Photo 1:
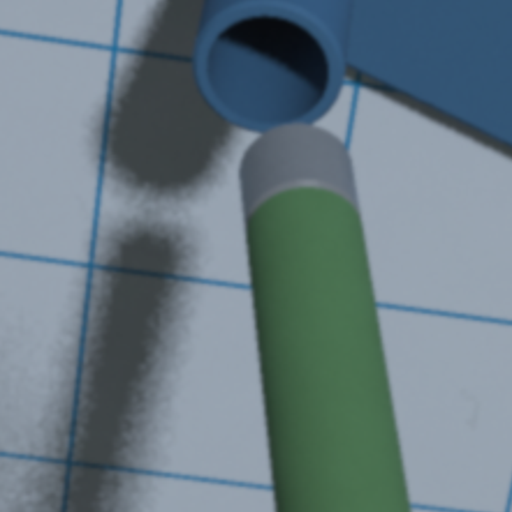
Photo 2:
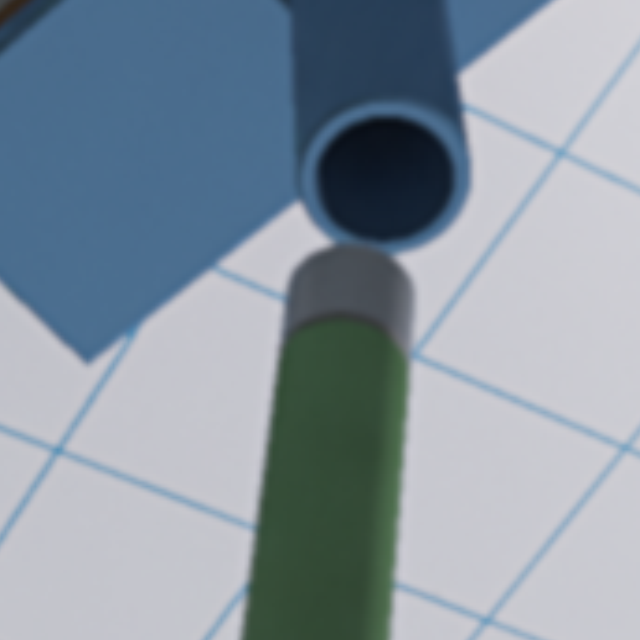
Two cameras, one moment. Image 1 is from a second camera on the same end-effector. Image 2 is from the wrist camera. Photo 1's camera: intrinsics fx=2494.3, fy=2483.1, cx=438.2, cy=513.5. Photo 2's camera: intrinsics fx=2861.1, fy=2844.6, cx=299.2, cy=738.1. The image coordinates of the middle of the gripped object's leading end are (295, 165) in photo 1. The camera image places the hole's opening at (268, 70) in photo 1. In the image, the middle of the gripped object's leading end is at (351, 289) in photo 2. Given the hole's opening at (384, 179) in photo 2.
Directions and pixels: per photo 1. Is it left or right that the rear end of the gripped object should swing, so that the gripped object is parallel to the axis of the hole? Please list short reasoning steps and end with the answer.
Leading end at (295, 165)
30 mm back along its center line: (327, 397)
If it were straight, that would be at (263, 385)
The difference has a component of 64.6 px right
At about 14.06 px/mm, that's 64.6 / 14.06 = 4.6 mm
Its rear end leans asin(4.6 / 30) = 9° that way, so its leading end points left
=> left
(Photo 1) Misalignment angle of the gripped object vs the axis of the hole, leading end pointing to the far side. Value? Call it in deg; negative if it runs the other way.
-1
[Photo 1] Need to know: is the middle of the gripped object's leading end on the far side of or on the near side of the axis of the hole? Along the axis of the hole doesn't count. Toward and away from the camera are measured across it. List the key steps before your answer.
Photo 1: leading end at (295, 165), hole at (268, 70)
Photo 2: leading end at (351, 289), hole at (384, 179)
Let g be the gap along the axis, d the offset away from photo 1's camera, and s the offset to the right in photo 1
s ≈ 3.4 mm
In photo 1 it looks 7.0 mm out along the axis: 0.49 g + 0.87 d - 0.01 s = 7.0
In photo 2 it looks 7.2 mm out along the axis: 0.44 g - 0.53 d + 0.72 s = 7.2
Solving: g = 12.2 mm, d = 1.2 mm
=> far side
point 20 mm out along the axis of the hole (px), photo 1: (246, 197)
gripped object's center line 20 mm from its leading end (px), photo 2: (333, 470)
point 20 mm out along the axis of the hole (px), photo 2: (397, 314)
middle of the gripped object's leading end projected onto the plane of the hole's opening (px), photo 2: (346, 208)
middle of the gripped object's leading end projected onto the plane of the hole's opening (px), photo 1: (305, 89)
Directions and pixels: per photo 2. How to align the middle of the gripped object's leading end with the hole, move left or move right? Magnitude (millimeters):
right, 2.9 mm
